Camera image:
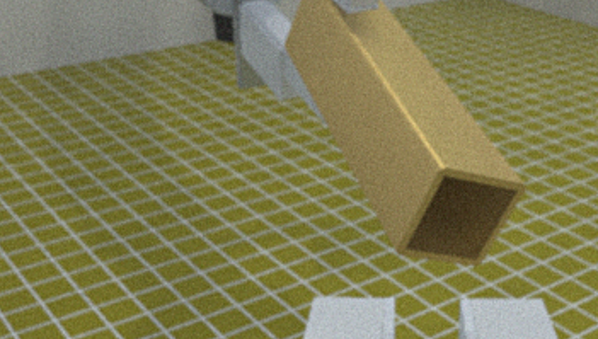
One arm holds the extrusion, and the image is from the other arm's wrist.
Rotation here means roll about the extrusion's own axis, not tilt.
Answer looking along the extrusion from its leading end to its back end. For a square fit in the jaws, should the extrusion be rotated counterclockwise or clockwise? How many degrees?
Counterclockwise, 21.4°
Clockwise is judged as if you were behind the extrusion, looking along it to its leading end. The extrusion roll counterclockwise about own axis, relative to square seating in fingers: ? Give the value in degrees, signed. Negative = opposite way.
21.4
